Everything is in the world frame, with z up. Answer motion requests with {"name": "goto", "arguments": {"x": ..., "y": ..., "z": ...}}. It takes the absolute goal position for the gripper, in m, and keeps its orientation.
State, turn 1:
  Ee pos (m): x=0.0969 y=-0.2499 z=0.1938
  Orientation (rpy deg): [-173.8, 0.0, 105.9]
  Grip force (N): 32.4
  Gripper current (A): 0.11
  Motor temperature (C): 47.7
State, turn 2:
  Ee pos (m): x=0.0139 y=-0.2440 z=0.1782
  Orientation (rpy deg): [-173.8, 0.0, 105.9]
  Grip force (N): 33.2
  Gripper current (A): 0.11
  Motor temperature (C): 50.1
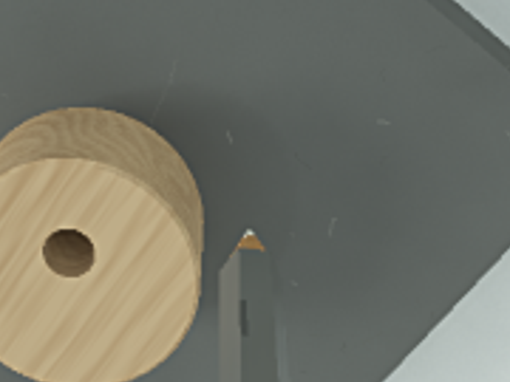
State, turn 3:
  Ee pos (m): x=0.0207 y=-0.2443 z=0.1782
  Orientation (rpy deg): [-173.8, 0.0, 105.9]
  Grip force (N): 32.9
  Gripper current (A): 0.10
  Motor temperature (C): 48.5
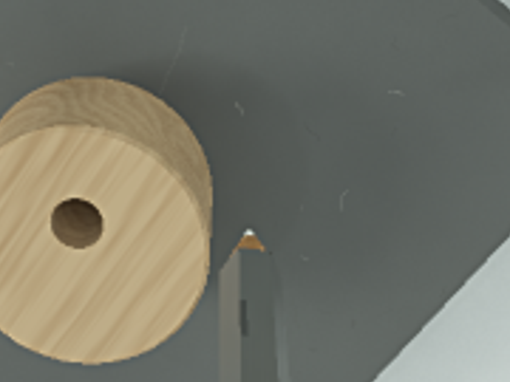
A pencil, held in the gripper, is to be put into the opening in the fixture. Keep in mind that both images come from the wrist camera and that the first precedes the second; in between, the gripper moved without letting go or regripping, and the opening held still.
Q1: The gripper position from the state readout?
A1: x=0.0207 y=-0.2443 z=0.1782
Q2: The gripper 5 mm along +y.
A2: {"name": "goto", "arguments": {"x": 0.0207, "y": -0.2393, "z": 0.1782}}
